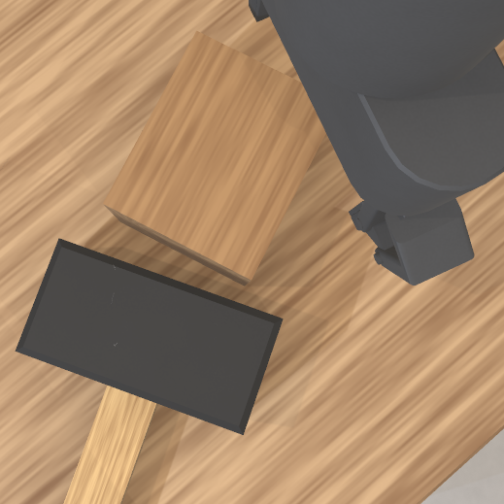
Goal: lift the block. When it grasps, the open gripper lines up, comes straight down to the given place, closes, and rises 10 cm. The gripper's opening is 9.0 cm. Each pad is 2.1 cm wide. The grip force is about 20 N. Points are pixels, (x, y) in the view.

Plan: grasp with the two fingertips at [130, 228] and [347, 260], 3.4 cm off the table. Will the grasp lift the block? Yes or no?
No
